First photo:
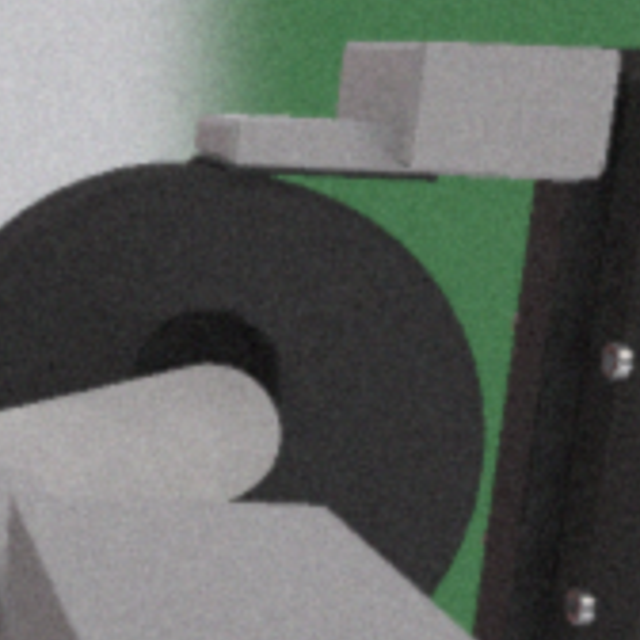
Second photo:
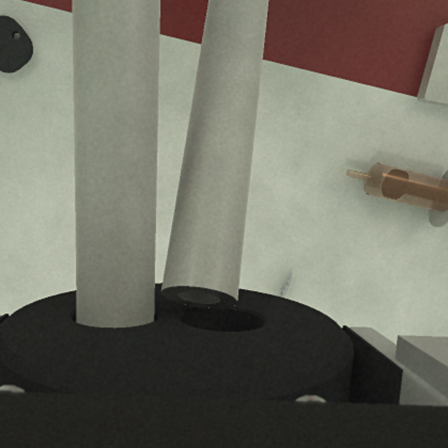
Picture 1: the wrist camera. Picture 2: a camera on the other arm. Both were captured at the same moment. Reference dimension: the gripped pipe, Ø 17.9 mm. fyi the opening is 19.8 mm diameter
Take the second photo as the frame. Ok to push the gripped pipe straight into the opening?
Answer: Not yet. Swing the gripped pipe's rear end 4 degrees left and 29 degrees to the near side, pivoting on its tip. Move the gripped pipe 5.6 mm right. Then slide it straight in.
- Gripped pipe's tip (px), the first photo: (210, 431)
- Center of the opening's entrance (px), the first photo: (205, 382)
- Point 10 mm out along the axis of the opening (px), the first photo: (225, 399)
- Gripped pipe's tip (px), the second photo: (198, 297)
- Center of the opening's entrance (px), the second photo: (222, 317)
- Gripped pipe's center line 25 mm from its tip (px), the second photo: (211, 202)
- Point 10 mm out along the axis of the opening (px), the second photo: (224, 275)
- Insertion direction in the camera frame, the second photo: [-0.04, 0.98, 0.18]
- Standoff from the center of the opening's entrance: 4.5 mm
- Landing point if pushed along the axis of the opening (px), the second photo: (198, 316)
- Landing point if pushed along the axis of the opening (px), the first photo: (201, 423)
